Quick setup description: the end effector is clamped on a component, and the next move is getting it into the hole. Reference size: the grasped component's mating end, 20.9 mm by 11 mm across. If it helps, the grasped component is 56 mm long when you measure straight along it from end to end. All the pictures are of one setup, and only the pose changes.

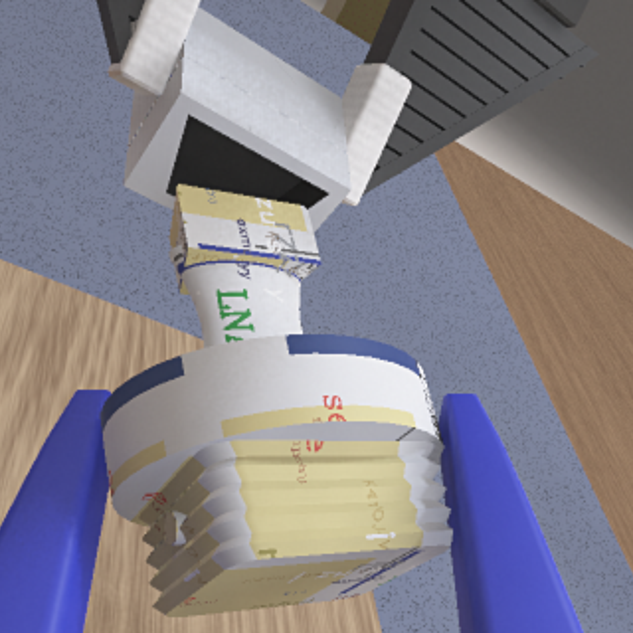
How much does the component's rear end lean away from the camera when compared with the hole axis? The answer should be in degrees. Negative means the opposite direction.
13
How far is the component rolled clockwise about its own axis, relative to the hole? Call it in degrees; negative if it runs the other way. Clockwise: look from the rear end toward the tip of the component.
-8
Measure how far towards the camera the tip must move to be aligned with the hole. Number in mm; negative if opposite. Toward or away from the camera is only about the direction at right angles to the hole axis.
2.0
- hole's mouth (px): [238, 188]

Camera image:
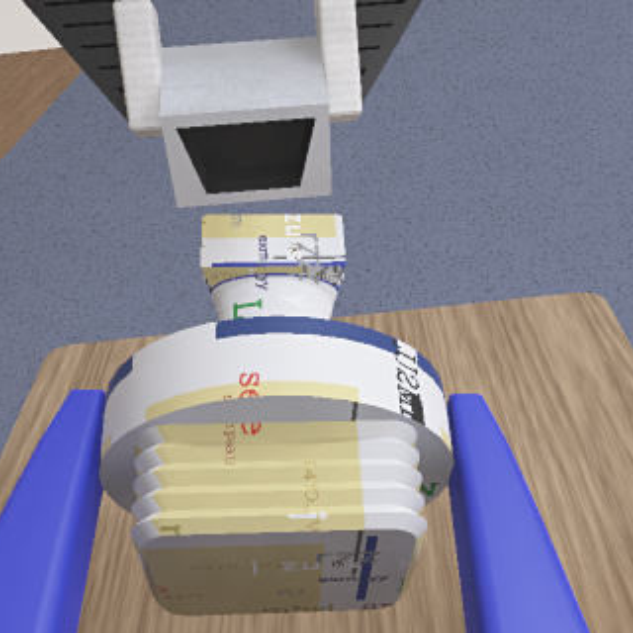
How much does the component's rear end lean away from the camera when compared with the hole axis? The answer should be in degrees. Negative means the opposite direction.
8
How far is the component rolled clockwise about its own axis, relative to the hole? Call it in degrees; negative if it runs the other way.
3
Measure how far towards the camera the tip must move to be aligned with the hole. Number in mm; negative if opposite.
-3.4
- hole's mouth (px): [250, 157]

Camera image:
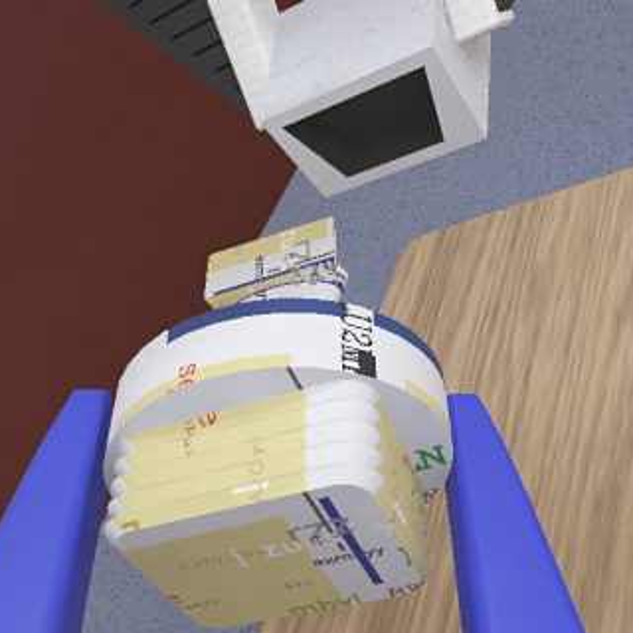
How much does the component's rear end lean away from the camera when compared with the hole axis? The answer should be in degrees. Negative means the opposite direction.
-14
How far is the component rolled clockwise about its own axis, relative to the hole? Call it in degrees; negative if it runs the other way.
12
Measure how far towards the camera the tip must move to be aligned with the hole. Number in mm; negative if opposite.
16.0
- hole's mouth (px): [372, 130]

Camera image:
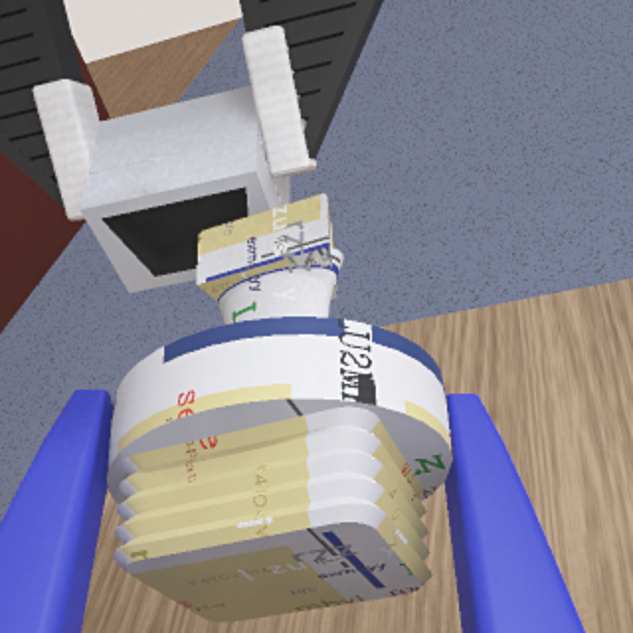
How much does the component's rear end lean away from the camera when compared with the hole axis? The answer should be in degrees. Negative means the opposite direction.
7
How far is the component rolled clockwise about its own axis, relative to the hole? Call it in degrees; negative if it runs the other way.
-7
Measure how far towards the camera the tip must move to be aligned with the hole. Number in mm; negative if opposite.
-6.5
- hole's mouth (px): [188, 236]

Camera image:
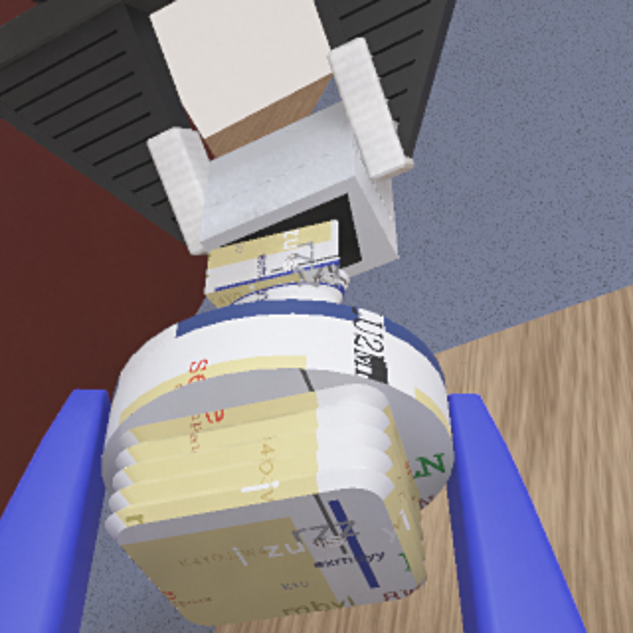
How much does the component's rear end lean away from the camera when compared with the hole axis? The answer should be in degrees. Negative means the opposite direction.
0
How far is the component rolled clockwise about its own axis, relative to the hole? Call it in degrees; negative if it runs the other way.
10
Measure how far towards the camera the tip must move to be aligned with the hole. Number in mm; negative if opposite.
-4.9
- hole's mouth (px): [300, 250]

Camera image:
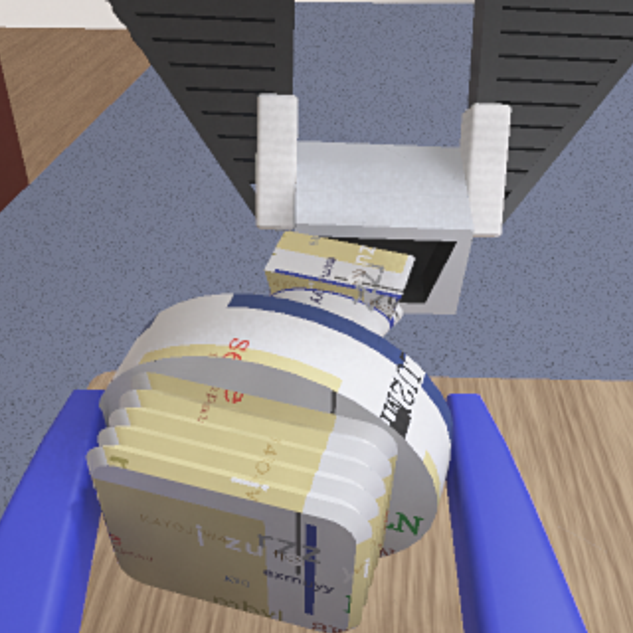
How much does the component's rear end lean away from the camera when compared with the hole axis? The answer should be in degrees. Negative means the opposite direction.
-3
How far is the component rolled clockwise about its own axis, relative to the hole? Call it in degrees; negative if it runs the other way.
-1
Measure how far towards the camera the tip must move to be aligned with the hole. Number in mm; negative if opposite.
-5.5
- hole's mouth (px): [379, 271]

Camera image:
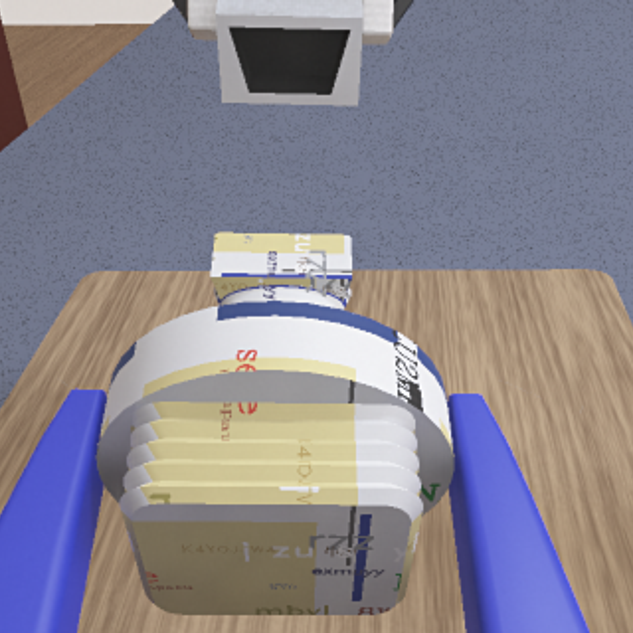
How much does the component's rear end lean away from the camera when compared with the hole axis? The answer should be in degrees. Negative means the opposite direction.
0
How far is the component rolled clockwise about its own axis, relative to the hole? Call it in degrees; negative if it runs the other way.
0
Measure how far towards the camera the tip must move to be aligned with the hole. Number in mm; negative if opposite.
0.0
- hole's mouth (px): [290, 62]

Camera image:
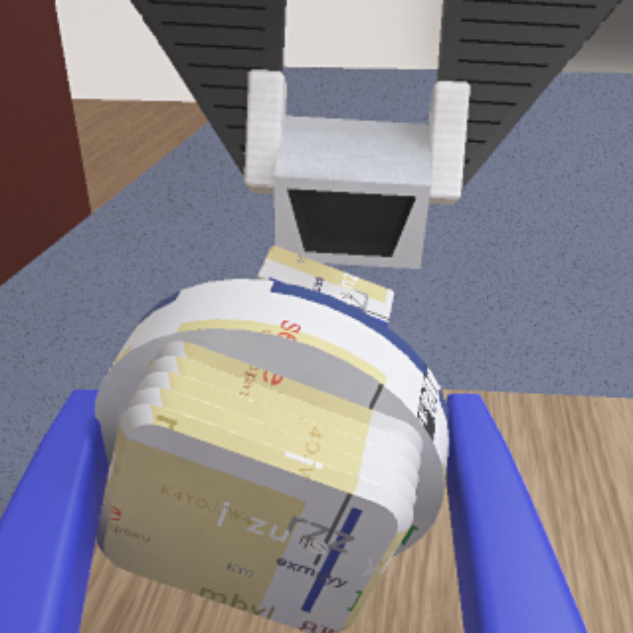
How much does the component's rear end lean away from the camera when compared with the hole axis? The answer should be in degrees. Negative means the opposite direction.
-6
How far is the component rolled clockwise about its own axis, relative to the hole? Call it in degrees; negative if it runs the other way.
16
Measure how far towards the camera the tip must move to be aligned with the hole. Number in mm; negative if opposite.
-4.7
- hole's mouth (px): [349, 224]
